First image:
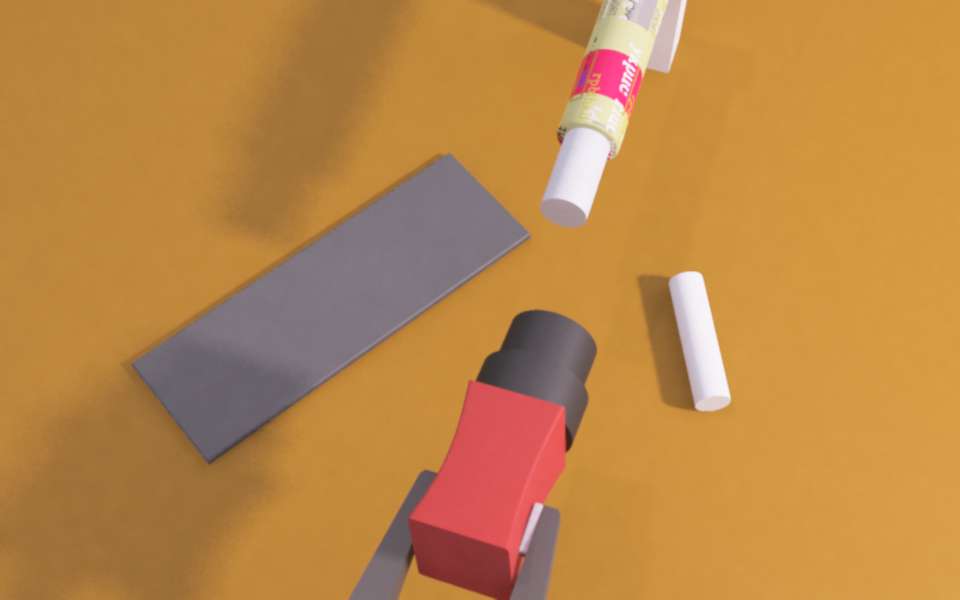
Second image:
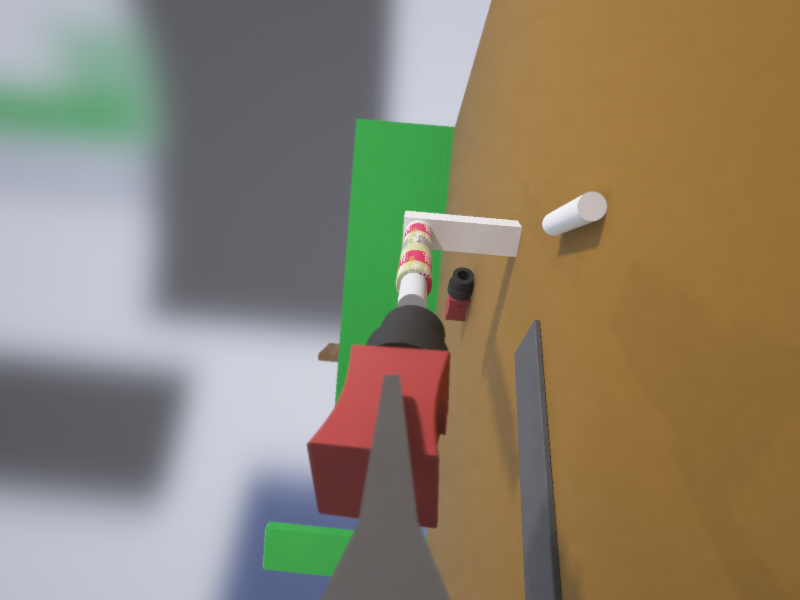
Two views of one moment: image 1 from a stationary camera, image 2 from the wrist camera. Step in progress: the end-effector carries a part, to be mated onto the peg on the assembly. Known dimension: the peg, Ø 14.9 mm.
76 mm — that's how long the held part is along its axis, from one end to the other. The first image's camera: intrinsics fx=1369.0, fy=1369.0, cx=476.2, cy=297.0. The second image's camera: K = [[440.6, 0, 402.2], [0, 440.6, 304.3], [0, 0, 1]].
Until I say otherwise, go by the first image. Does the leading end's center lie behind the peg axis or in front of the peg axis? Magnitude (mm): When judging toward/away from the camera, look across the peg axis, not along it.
0 mm
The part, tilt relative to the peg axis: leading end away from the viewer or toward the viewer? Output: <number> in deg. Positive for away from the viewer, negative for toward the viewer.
5
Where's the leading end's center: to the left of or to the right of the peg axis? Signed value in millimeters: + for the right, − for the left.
9
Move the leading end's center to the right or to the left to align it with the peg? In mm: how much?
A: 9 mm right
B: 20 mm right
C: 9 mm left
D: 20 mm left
C
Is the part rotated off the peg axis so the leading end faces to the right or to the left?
Right
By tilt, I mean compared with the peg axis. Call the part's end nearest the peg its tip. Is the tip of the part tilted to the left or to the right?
The tip is tilted to the right.
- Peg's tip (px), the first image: (563, 213)
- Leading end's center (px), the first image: (554, 338)
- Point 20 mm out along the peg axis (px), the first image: (545, 265)
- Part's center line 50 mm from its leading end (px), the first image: (495, 480)
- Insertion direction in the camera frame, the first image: [0.30, -0.83, 0.47]
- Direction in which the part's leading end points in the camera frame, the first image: [0.35, -0.76, 0.54]
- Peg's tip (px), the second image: (411, 307)
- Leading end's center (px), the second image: (412, 333)
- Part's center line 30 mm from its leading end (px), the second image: (401, 378)
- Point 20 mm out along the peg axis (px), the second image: (410, 326)
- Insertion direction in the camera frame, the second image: [0.06, -0.44, 0.90]
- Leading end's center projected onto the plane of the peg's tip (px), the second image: (416, 290)
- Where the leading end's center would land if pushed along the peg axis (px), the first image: (591, 223)
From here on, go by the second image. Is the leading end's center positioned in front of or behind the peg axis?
In front
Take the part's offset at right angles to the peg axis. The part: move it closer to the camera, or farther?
Farther
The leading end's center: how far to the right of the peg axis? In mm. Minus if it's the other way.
1
